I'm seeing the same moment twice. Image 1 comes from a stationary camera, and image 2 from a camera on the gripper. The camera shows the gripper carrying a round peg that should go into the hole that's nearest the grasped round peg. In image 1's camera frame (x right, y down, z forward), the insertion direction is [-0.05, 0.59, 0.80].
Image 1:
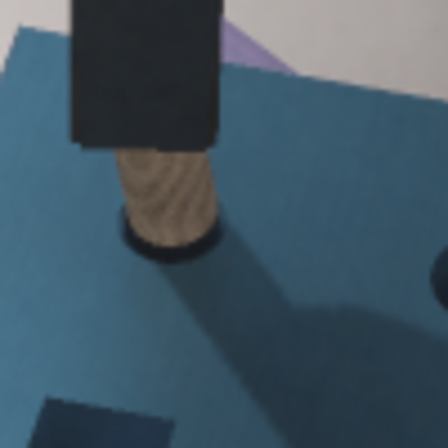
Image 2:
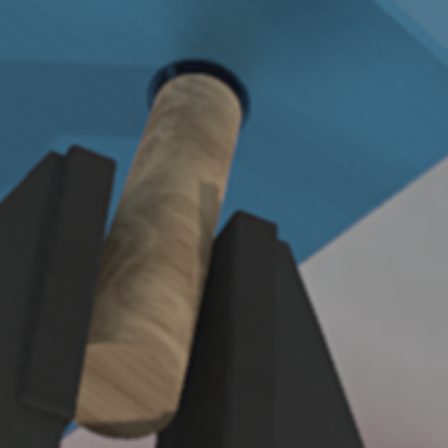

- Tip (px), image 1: [173, 209]
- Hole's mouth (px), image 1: [172, 221]
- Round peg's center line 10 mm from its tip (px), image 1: [163, 165]
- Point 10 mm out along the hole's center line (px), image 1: [169, 175]
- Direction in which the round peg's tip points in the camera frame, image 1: [0.03, 0.57, 0.82]
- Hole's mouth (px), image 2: [198, 102]
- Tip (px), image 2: [197, 113]
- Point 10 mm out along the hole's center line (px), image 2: [186, 143]
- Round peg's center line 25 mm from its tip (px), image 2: [168, 212]
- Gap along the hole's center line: 2.2 mm
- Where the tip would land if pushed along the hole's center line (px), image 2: [199, 104]
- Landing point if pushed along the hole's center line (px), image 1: [174, 219]
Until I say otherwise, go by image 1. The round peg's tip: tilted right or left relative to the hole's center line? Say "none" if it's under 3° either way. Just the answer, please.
Right
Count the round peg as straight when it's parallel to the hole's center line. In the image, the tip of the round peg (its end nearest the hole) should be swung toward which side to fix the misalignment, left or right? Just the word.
left
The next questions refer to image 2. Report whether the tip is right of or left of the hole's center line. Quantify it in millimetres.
0.3 mm right
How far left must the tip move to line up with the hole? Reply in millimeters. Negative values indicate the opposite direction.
0.3
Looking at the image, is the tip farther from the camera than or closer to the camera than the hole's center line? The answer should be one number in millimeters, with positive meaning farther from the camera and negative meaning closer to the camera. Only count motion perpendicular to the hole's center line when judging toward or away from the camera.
0.3
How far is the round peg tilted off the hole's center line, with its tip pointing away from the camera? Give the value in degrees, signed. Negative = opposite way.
5
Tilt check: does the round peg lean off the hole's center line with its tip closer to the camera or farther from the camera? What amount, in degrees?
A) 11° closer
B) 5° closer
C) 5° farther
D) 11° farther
C
